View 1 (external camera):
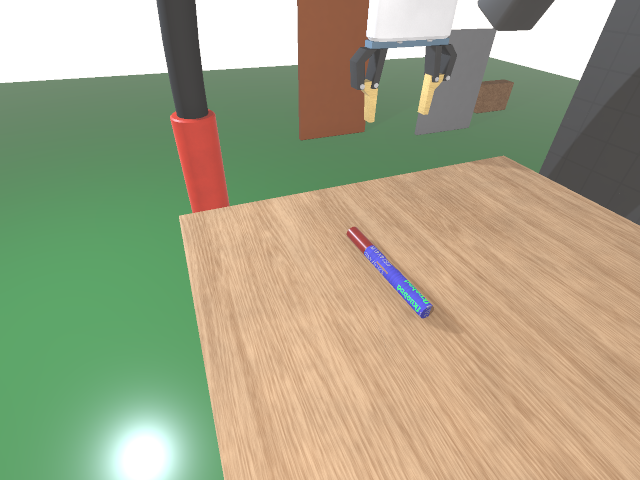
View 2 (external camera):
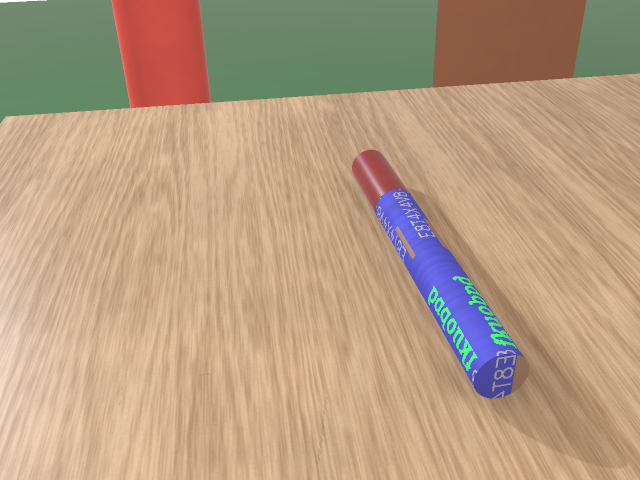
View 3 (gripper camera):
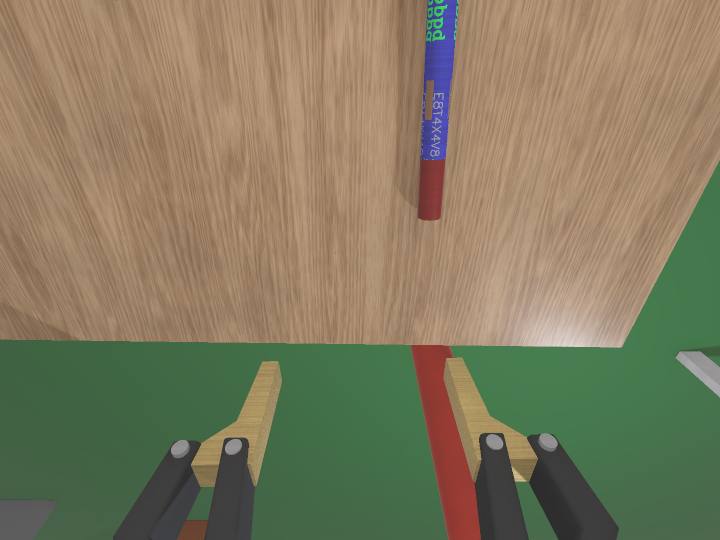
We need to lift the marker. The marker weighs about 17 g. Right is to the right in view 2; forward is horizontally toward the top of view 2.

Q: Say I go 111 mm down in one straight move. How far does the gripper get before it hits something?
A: All the way
